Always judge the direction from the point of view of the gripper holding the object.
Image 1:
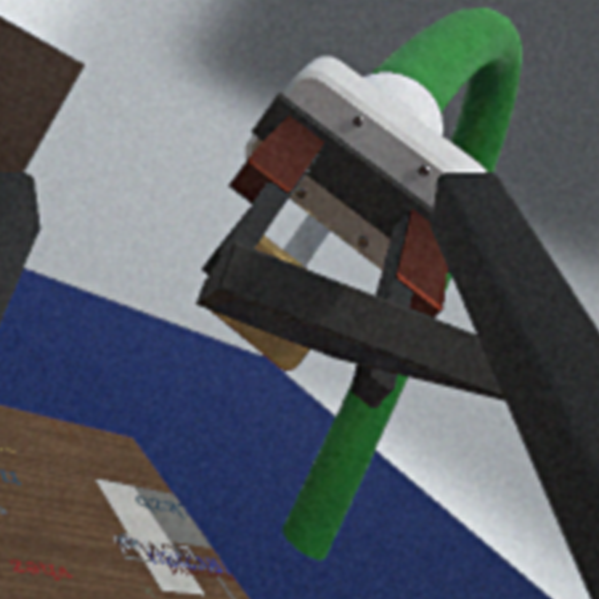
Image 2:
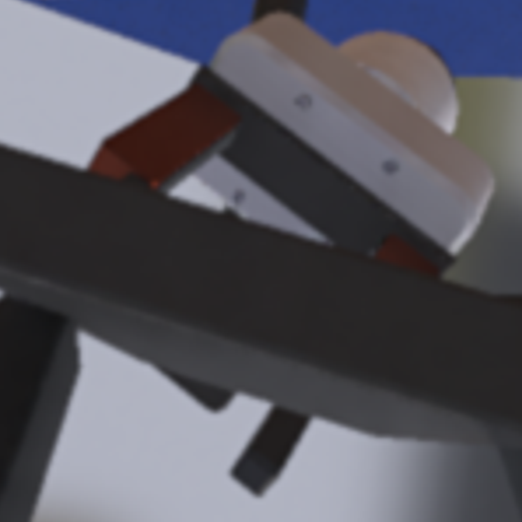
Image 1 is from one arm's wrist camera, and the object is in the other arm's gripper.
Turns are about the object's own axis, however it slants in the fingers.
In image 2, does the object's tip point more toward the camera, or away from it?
away
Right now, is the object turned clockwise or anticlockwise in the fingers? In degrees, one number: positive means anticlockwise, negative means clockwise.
-17
